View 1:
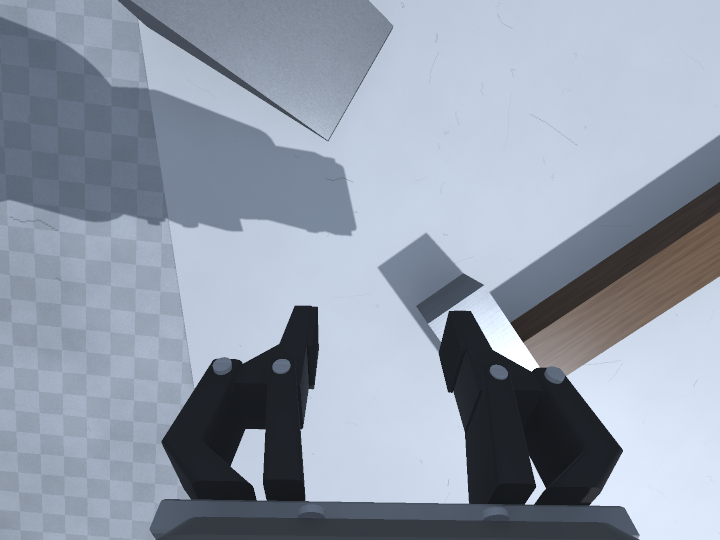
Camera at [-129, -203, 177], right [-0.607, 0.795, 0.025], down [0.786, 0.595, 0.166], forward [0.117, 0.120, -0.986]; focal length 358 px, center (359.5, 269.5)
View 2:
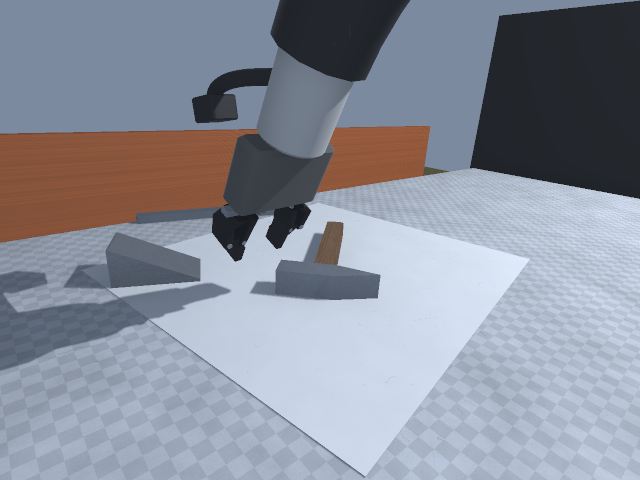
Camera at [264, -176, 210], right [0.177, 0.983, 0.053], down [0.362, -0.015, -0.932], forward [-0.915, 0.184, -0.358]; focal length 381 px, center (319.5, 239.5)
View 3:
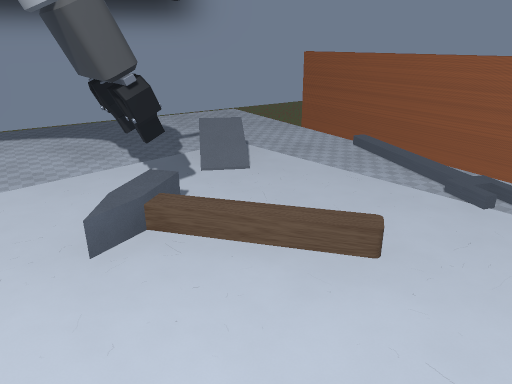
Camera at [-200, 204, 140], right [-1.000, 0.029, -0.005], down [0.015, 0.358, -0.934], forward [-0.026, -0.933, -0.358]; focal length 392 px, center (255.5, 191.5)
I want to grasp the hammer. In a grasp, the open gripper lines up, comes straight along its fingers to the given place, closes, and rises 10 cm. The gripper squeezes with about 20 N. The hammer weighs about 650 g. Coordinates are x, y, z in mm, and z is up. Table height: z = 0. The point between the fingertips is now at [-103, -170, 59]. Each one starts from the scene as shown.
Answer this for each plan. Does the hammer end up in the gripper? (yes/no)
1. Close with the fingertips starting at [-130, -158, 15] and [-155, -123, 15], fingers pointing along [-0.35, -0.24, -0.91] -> no
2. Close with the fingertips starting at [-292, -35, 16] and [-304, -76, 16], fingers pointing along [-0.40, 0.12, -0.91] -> no
